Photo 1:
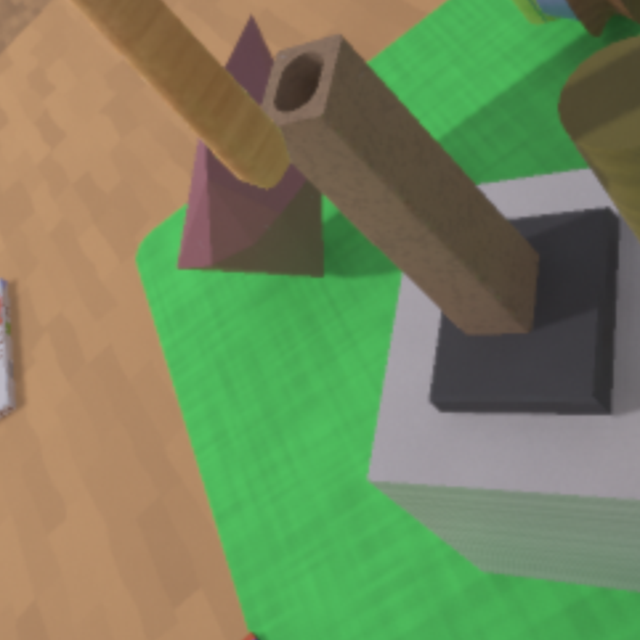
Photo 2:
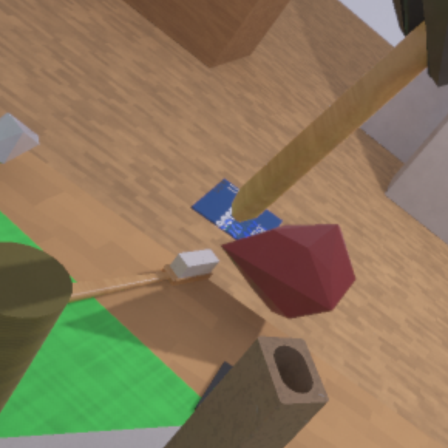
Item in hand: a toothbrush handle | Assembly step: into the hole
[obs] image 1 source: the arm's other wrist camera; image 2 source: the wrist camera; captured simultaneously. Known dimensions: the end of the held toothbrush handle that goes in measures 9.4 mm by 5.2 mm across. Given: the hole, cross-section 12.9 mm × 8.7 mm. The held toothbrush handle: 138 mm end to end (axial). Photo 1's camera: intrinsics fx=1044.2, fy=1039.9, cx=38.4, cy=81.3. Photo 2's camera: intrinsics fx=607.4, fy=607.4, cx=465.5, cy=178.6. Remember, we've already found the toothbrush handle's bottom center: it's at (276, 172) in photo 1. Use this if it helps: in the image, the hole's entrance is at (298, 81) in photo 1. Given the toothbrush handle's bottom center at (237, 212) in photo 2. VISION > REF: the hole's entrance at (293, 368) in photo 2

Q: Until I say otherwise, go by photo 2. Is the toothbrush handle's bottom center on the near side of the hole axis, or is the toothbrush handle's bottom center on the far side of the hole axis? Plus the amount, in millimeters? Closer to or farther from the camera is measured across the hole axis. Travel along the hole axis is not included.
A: 12 mm to the far side

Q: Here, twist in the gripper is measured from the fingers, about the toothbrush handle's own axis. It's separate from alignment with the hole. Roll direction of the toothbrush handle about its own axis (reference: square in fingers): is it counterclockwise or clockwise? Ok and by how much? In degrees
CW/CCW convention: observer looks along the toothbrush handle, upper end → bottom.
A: 11.6° clockwise

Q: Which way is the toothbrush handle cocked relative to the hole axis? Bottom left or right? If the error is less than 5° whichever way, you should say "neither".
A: left

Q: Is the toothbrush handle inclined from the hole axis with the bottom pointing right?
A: no

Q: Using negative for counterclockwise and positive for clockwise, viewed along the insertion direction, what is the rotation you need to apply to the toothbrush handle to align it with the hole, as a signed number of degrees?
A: -10.2°

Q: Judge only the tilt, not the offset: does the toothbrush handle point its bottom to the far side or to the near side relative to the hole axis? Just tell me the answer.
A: far side

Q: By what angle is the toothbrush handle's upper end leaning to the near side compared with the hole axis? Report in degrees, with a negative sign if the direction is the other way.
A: 2.4
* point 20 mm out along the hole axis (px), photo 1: (227, 7)
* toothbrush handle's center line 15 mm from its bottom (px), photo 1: (207, 98)
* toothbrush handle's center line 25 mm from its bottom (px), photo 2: (311, 146)
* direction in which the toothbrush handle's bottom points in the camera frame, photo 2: [-0.75, 0.60, 0.28]
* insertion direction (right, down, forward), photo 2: [-0.65, 0.72, 0.26]
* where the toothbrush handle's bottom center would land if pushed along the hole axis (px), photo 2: (202, 257)
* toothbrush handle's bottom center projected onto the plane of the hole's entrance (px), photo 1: (338, 231)

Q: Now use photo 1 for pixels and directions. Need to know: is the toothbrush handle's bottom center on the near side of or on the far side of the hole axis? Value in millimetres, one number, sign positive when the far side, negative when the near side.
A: -33

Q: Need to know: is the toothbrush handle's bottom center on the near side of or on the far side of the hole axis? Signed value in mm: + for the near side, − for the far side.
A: 33
